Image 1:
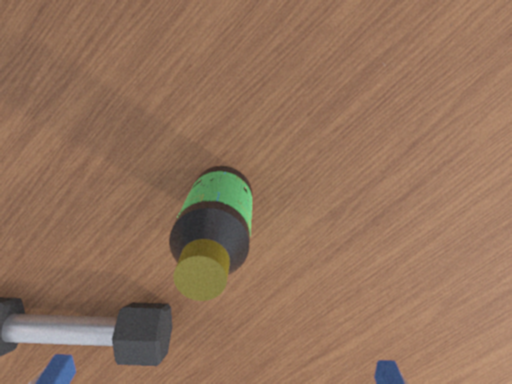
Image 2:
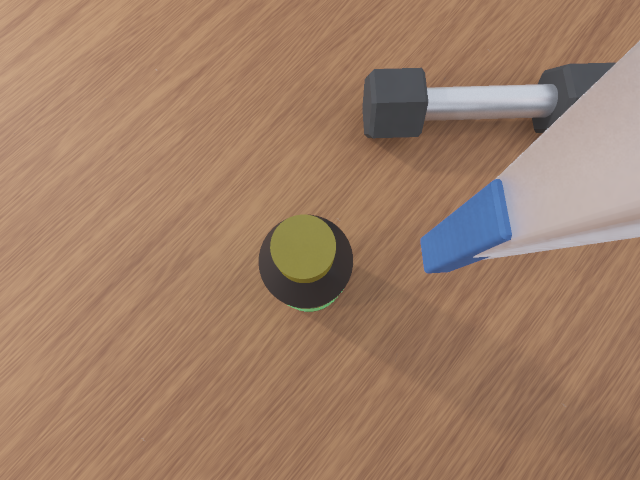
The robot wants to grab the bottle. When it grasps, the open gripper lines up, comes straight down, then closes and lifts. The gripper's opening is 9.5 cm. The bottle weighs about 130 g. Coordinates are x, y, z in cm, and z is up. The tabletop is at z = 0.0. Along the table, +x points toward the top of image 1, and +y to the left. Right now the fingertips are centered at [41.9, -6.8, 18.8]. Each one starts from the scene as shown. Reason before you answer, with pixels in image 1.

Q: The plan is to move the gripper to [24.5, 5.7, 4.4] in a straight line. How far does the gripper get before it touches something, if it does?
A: Path of the gripper's tip: [224, 365] to [105, 376]
Height above the table: 18.8 cm to 4.4 cm
Nothing is in the way.
Answer: All the way

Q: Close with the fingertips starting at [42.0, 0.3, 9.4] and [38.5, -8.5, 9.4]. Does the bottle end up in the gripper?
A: Open fingertips: [114, 225] and [270, 278]
Their height above the table: 9.4 cm
Way in: clear.
The fingers overlap it by 2.3 cm from their tips.
Width at the pads: 3.1 cm
Once gripped, the pads press on it about 20° from head-on.
Weight: about 130 g
Center of mass: [215, 221], 0.1 cm horizontally from the middle of where it's gripped
The pads can hold that.
Answer: Yes

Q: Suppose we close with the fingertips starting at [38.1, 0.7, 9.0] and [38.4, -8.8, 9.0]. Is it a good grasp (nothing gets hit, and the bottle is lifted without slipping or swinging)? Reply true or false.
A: Open fingertips: [119, 278] and [274, 276]
Their height above the table: 9.0 cm
Way in: clear.
The fingers overlap it by 0.5 cm from their tips.
They meet a corner or a slope.
That's too steep for friction to hold.
Answer: false

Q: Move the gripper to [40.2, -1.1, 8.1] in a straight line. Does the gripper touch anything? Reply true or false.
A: Path of the gripper's tip: [224, 365] to [149, 242]
Height above the table: 18.8 cm to 8.1 cm
After 10.9 cm, a finger hits the bottle at [235, 254].
Answer: true

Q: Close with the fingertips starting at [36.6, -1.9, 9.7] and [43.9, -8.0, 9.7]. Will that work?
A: Open fingertips: [162, 306] and [263, 197]
Their height above the table: 9.7 cm
Way in: clear.
The fingers overlap it by 2.0 cm from their tips.
Width at the pads: 2.8 cm
Once gripped, the pads press on it head-on.
Weight: about 130 g
Center of mass: [215, 221], 0.1 cm horizontally from the middle of where it's gripped
The pads can hold that.
Answer: Yes
